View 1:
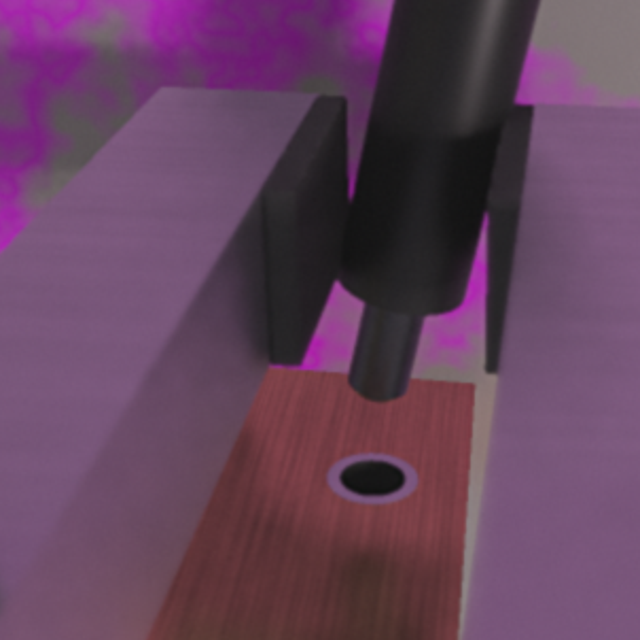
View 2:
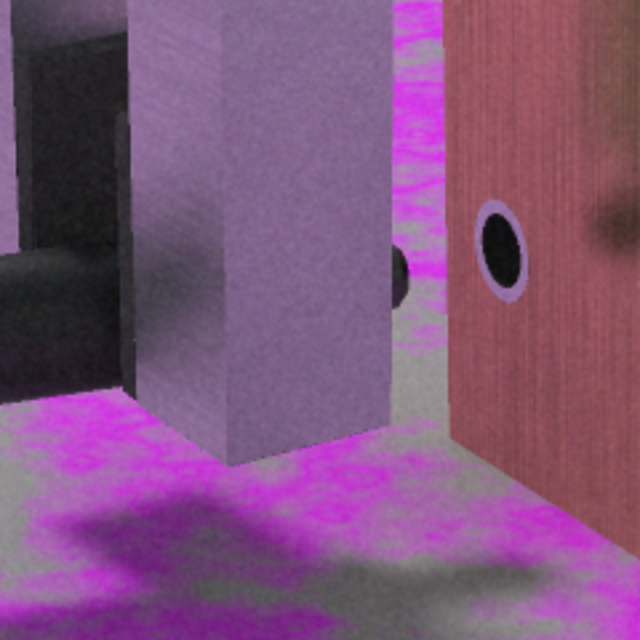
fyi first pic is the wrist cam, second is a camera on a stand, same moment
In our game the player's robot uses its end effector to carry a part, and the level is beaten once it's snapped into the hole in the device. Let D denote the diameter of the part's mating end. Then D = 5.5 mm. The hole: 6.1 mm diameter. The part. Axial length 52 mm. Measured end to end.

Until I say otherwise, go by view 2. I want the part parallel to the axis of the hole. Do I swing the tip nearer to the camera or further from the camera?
further
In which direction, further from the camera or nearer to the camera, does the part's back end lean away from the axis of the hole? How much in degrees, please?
7 degrees further
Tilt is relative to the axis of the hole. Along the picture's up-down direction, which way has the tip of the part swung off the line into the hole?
Downward
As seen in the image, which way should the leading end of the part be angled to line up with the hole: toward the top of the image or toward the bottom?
top
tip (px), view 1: [375, 391]
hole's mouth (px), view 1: [372, 478]
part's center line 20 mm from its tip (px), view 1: [422, 189]
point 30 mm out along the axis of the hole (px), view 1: [392, 175]
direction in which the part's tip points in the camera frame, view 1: [-0.26, 0.89, 0.37]
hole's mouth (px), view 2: [501, 250]
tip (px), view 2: [400, 272]
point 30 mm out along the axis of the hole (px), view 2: [160, 320]
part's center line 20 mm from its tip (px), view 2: [157, 307]
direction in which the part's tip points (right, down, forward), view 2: [0.97, -0.14, 0.21]
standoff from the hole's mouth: 9.2 mm
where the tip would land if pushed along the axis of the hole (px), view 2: [503, 251]
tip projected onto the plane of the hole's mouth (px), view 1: [370, 478]
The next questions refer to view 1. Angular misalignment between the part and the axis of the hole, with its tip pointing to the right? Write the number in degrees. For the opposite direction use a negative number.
-8
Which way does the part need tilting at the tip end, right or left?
Right
